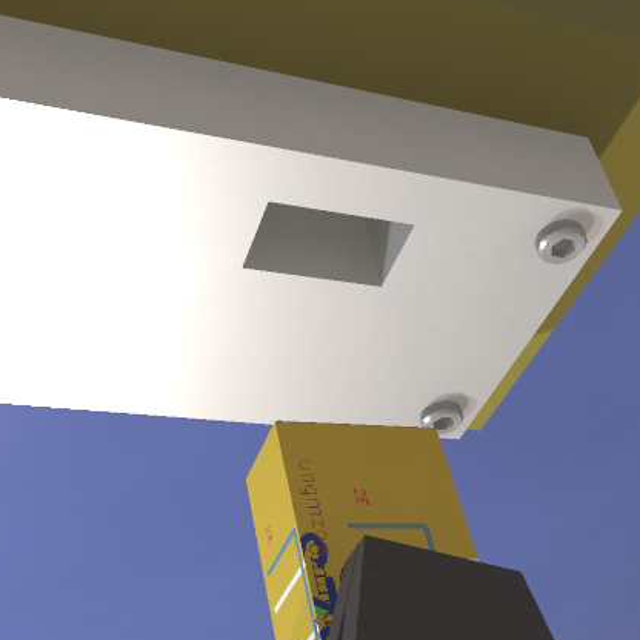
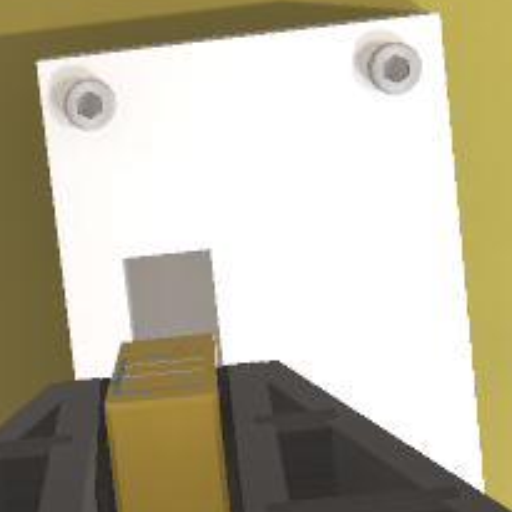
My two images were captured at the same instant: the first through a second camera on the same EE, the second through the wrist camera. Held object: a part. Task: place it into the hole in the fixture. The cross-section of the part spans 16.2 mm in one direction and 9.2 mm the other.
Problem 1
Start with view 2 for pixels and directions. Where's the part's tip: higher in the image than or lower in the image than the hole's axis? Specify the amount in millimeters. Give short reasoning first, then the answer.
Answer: Tip at (176, 416), hole at (174, 326)
Gap along the axis ≈ 28.3 mm
Pushed straight in, it lands at (177, 357)
Its miss has a component of 30.5 px down in the image
Scale that way ≈ 8.47 px/mm
Offset = 30.5 / 8.47 = 3.6 mm
So: Lower, 3.6 mm
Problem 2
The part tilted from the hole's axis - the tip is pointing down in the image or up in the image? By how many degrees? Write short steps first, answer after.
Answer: Tip at (176, 416)
30 mm back along its center line: (172, 489)
If it were straight, that would be at (174, 503)
The difference has a component of 14.5 px up in the image
At about 11.64 px/mm, that's 14.5 / 11.64 = 1.2 mm
Its tail end leans asin(1.2 / 30) = 2° that way, so its tip points down in the image
So: Down, 2°
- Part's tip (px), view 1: (340, 449)
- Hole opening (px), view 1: (328, 246)
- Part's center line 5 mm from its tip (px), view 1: (351, 494)
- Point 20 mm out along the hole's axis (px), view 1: (359, 385)
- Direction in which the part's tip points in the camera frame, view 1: [-0.21, -0.78, 0.59]
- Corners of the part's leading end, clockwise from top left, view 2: (127, 345), (209, 337), (225, 486), (144, 494)
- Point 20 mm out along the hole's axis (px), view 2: (173, 363)
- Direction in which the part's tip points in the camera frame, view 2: [0.09, -0.10, 0.99]
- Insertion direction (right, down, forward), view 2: [0.09, -0.14, 0.99]
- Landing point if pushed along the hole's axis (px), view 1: (297, 241)
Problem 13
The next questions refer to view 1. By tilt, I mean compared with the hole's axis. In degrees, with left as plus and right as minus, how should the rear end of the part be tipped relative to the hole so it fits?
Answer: +2°
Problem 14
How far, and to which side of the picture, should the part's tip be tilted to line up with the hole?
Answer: 2° to the right
